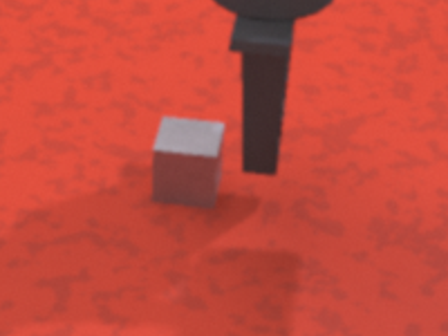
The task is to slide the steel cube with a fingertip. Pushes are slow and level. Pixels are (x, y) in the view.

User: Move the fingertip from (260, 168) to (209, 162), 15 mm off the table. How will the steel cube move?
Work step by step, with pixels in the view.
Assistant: In the view, it goes mostly left.
The center of mass is at (188, 162).
The push's line passes through the center of mass.
Pushing left, through the center of mass, slides it with almost no turn.
Answer: It slides along with almost no turn.
